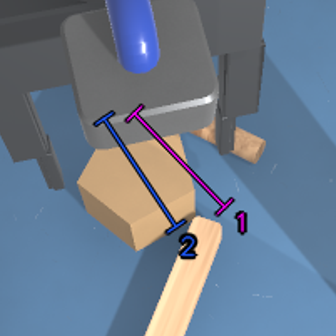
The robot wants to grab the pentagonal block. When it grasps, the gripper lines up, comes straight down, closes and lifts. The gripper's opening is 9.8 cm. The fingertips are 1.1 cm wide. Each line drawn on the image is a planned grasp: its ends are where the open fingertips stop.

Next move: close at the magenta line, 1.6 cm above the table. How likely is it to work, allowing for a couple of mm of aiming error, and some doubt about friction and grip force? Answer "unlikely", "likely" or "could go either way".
unlikely
